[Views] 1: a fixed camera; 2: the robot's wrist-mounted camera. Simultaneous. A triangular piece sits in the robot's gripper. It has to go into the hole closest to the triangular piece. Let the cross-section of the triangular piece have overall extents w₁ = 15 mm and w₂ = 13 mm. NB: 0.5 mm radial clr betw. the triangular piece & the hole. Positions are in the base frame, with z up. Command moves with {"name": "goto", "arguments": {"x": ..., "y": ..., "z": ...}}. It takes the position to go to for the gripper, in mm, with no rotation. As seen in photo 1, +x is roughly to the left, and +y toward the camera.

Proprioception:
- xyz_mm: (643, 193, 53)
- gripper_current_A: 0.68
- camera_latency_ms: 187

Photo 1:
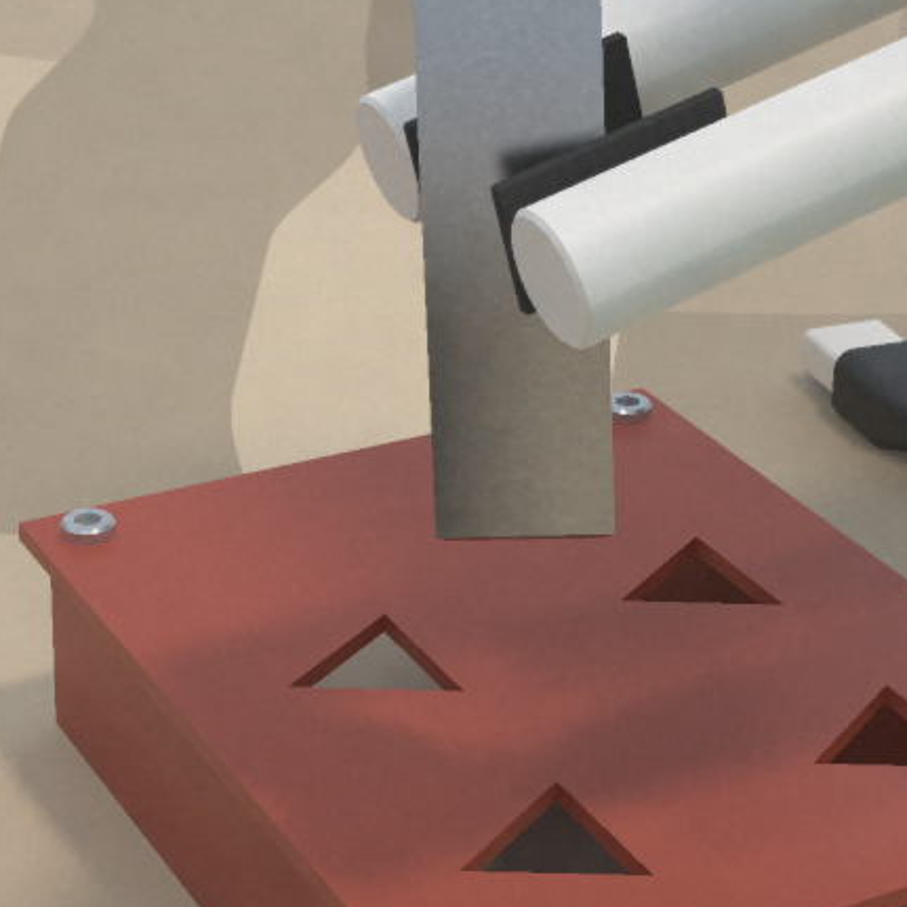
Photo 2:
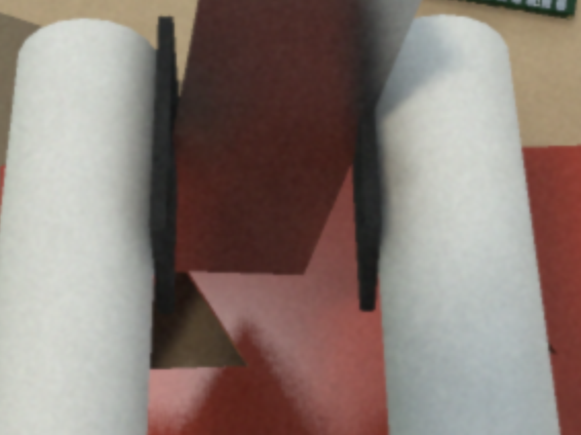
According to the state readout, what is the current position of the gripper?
(643, 193, 53)
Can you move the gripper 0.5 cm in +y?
{"name": "goto", "arguments": {"x": 643, "y": 198, "z": 53}}
